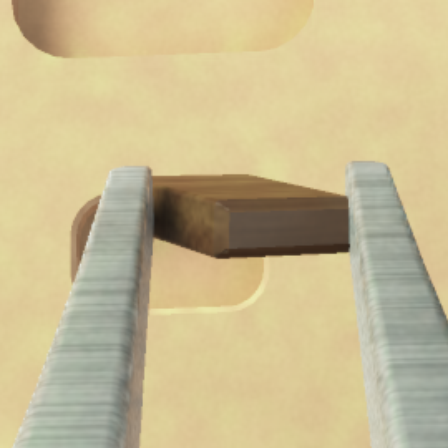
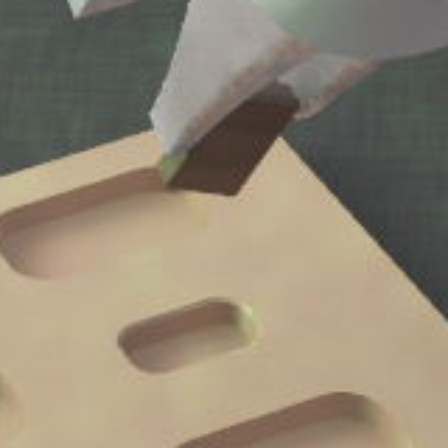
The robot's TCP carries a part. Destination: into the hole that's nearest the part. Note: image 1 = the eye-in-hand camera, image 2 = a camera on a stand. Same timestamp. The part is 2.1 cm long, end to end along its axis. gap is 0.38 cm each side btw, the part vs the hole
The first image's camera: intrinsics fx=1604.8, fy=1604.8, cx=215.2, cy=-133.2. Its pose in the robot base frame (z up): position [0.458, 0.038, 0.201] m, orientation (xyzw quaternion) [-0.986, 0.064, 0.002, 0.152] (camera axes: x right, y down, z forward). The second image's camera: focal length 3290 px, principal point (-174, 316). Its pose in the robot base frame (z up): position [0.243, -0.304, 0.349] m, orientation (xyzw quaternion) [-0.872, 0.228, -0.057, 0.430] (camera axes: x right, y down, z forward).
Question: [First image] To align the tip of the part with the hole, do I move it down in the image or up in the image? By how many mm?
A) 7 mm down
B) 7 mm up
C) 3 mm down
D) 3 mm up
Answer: C
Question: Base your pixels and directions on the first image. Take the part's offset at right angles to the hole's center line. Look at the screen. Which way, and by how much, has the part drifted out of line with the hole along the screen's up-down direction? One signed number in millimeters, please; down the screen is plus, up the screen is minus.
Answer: -3 mm
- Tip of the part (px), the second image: (192, 185)
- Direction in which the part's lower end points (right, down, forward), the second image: [-0.43, 0.68, 0.59]
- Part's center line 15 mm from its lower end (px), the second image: (241, 116)
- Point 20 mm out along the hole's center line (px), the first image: (159, 238)
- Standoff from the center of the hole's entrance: 27 mm
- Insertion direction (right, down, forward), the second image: [0.10, 0.78, 0.62]
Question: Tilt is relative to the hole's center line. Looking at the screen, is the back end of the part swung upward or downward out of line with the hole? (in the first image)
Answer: downward
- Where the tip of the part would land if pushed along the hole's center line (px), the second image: (197, 318)
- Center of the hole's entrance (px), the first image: (169, 251)
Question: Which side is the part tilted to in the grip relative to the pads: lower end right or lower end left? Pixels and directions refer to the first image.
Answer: Left
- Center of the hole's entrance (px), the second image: (189, 334)
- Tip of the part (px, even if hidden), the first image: (184, 199)
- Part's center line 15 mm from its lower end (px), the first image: (255, 219)
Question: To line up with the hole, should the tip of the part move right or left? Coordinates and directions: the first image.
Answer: Left
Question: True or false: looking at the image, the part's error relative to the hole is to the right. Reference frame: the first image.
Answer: True
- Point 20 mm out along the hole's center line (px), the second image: (186, 236)
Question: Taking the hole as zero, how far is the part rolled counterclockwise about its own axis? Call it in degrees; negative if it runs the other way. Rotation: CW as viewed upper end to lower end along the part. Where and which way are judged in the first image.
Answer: -0.9
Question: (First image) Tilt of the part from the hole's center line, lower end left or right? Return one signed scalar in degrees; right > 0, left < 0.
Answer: -28.4
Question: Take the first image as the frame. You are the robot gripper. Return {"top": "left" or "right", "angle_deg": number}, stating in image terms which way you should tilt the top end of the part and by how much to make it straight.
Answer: {"top": "left", "angle_deg": 28.4}
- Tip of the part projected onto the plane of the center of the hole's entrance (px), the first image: (193, 223)
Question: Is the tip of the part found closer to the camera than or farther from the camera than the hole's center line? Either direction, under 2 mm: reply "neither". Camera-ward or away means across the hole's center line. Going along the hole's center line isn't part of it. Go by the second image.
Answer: Farther
